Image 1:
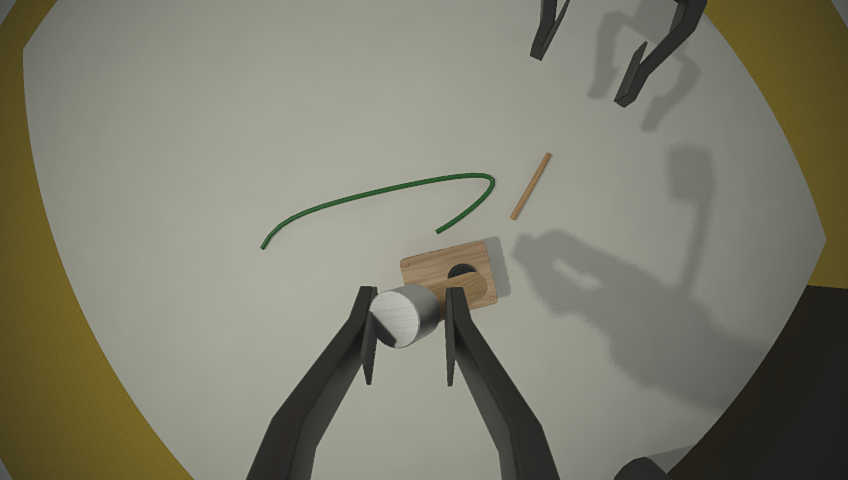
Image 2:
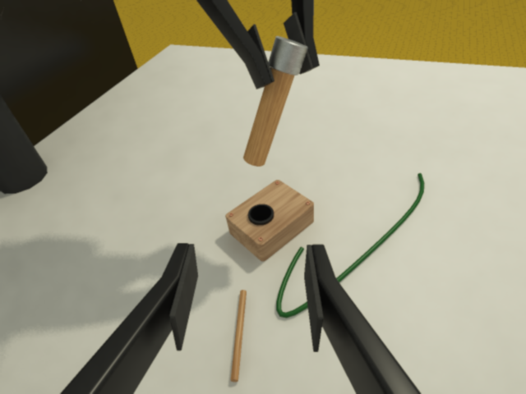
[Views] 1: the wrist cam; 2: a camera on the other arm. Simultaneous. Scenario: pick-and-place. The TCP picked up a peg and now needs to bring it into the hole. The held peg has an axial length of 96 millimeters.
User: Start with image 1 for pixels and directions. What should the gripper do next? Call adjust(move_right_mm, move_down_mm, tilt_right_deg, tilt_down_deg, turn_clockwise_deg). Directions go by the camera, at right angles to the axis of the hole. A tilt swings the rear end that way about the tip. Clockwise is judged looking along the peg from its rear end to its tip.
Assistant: adjust(-0.1, 1.2, 27, -2, 0)
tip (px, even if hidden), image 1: [473, 286]
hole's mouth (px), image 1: [463, 279]
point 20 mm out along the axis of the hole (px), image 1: [465, 281]
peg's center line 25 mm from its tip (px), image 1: [459, 292]
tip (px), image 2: [253, 161]
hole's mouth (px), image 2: [260, 212]
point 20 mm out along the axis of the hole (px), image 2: [258, 198]
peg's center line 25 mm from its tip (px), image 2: [262, 134]
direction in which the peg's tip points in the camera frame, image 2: [-0.29, 0.83, 0.47]
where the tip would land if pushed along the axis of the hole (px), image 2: [261, 213]
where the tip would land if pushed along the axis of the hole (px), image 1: [463, 277]
